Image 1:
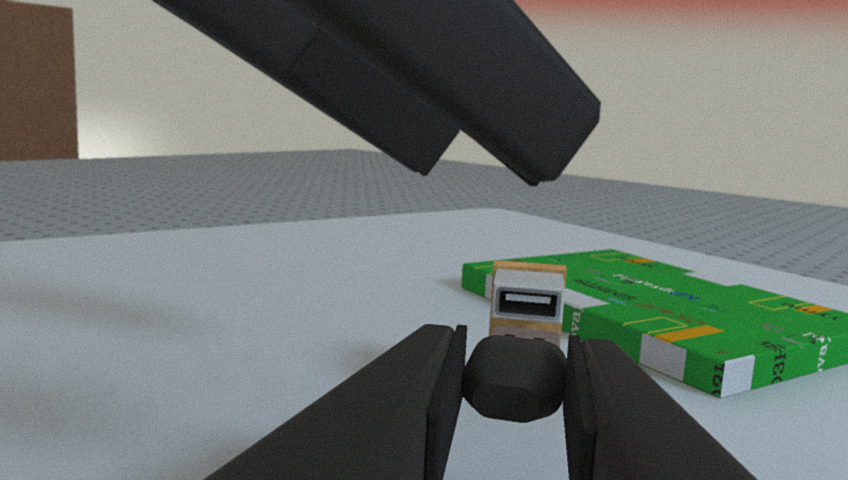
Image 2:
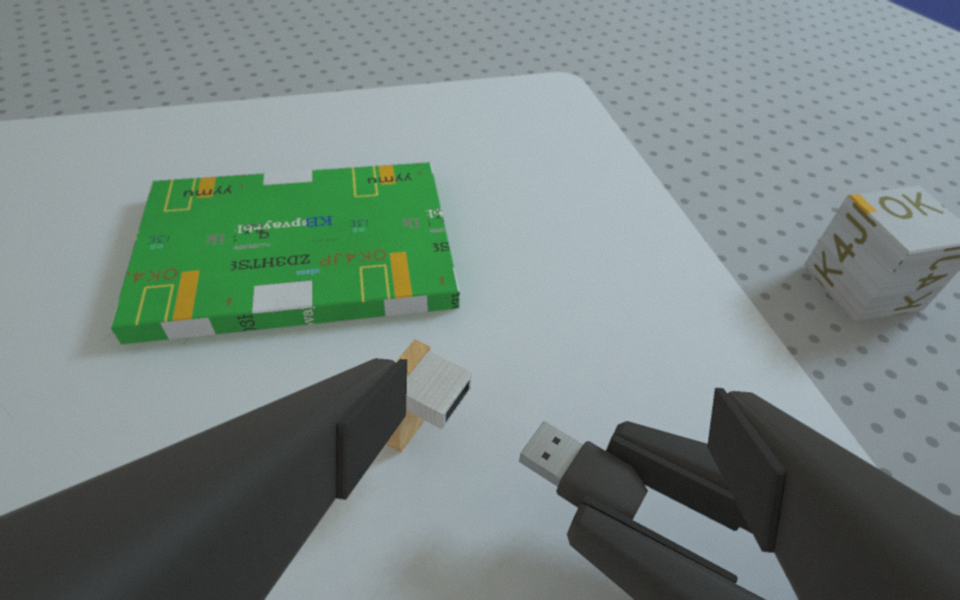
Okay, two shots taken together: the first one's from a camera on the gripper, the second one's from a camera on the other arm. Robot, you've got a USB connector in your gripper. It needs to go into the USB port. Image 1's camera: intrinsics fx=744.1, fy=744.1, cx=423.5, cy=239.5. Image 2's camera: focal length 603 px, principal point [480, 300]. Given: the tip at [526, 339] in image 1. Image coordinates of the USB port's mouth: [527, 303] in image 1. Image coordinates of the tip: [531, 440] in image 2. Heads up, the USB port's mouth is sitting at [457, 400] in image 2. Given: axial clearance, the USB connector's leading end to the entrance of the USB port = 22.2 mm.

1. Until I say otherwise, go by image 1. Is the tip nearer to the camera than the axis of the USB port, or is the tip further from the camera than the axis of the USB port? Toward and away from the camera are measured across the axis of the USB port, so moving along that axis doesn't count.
further

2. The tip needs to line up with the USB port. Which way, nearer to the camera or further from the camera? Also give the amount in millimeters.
nearer, 0.9 mm

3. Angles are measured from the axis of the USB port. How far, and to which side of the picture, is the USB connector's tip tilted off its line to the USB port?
5° to the right

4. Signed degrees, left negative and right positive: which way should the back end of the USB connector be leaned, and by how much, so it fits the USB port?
+5°

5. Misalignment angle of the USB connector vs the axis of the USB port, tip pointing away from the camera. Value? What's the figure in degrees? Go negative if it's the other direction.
0
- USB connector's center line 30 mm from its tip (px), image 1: [506, 401]
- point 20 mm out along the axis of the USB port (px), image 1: [526, 331]
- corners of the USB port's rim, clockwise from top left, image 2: [469, 379], [469, 389], [445, 423], [445, 413]
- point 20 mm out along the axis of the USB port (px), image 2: [523, 435]
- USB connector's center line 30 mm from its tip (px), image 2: [636, 506]
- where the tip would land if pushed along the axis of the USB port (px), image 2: [457, 402]
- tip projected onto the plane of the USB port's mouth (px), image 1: [527, 307]

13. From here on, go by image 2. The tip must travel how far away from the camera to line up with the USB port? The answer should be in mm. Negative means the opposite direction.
-0.8

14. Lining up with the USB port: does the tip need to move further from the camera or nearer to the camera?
nearer
